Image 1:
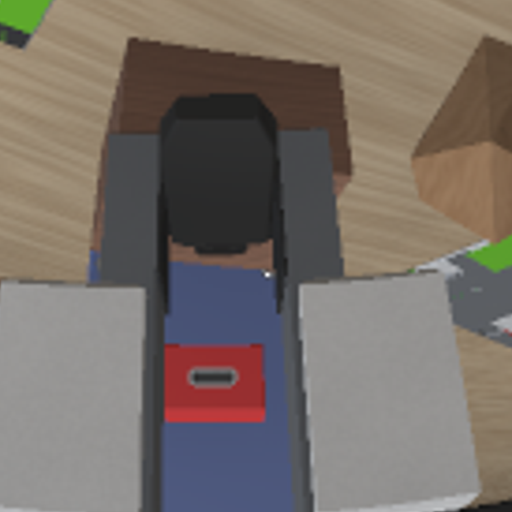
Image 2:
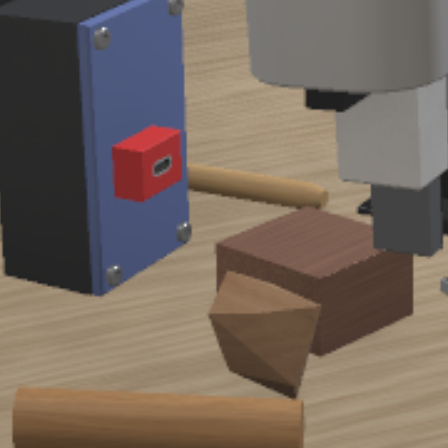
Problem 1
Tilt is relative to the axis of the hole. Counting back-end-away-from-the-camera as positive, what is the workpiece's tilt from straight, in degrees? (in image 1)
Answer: -3 degrees
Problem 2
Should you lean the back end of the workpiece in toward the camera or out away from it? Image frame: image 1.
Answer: away
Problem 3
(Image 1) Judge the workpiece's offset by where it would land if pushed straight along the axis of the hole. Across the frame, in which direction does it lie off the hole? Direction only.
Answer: right
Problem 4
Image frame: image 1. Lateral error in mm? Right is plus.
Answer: 2.3 mm
